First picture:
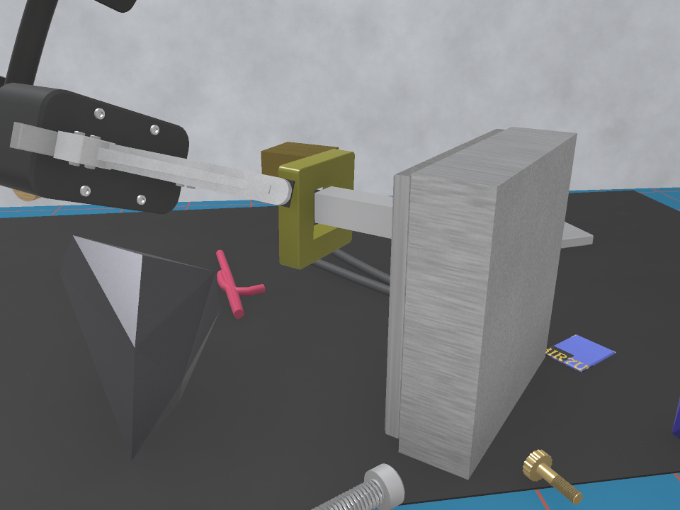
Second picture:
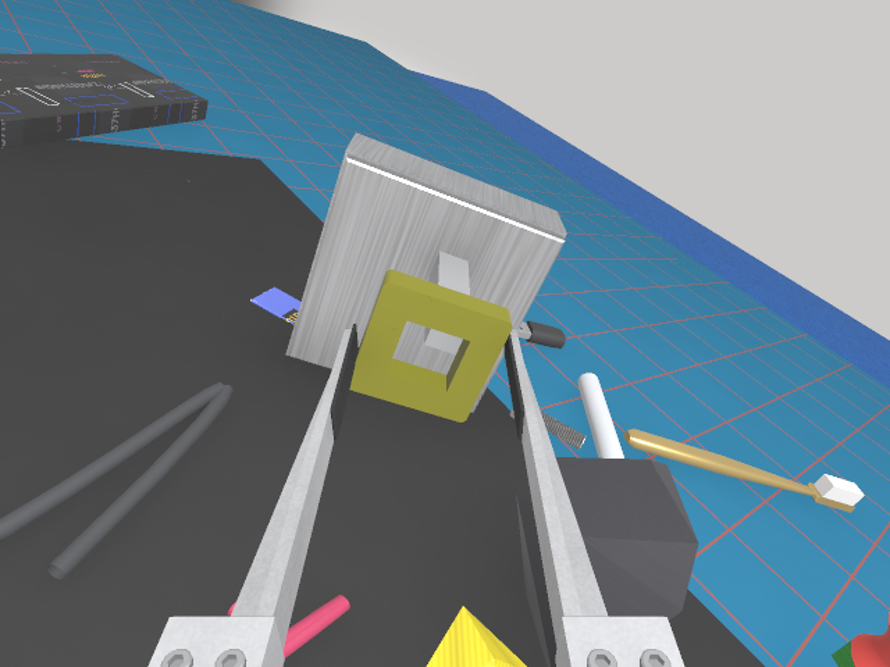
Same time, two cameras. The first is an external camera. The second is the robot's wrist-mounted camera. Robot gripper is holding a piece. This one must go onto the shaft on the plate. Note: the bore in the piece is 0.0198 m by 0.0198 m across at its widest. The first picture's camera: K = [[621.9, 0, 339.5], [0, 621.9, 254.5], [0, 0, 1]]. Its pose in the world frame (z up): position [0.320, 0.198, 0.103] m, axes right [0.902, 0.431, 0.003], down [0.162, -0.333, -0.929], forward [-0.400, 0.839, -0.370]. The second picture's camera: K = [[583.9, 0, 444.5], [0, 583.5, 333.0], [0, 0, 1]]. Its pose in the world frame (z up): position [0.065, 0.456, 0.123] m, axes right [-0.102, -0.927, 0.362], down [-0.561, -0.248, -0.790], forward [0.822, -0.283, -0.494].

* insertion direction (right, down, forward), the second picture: [0.01, -0.53, 0.85]
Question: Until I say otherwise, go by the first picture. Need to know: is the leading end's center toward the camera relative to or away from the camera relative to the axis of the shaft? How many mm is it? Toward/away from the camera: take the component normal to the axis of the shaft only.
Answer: 6 mm away
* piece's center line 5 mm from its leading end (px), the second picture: (427,350)
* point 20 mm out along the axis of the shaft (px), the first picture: (281,196)
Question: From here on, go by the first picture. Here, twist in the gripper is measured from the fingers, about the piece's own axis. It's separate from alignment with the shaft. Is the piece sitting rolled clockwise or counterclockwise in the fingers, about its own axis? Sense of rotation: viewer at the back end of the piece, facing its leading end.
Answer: clockwise
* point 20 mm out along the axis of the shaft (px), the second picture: (447,373)
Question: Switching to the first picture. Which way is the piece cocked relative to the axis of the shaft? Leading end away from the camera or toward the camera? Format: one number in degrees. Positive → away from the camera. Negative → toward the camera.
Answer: 0.5
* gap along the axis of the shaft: 1 mm
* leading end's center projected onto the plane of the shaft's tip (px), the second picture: (428,339)
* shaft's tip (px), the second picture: (447,335)
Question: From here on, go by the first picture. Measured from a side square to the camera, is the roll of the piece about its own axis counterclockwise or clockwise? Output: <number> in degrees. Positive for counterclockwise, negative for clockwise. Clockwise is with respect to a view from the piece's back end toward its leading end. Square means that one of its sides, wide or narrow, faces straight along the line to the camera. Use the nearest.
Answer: -20.7
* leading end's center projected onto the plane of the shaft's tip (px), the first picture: (330,209)
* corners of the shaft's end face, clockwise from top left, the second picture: (437,315), (472,326), (458,355), (424,344)
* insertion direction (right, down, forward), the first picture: [0.84, 0.20, -0.50]
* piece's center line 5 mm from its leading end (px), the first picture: (317,206)
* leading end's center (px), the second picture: (428,341)
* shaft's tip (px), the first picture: (323,204)
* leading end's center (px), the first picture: (327,209)
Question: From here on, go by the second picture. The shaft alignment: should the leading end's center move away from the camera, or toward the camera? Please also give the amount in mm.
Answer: 2 mm toward
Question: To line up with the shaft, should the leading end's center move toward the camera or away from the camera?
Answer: toward
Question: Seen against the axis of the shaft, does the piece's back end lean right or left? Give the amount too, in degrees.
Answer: 0.5° right
